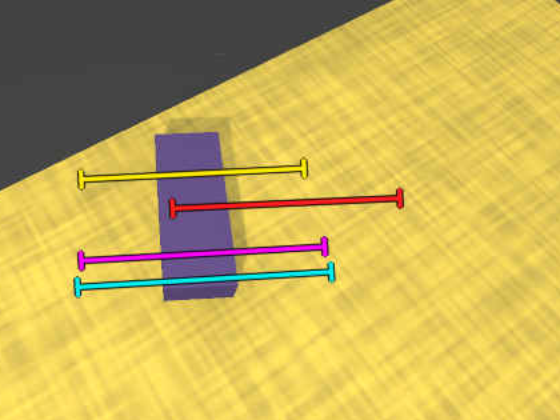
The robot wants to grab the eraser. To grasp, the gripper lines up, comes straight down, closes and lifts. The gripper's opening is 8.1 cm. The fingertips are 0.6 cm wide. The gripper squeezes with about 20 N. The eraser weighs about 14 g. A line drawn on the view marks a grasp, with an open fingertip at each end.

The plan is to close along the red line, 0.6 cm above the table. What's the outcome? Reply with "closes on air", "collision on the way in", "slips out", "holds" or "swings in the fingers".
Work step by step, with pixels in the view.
Open fingertips: [172, 208] and [399, 198]
Way in: a finger hits the eraser at [169, 189].
Answer: collision on the way in
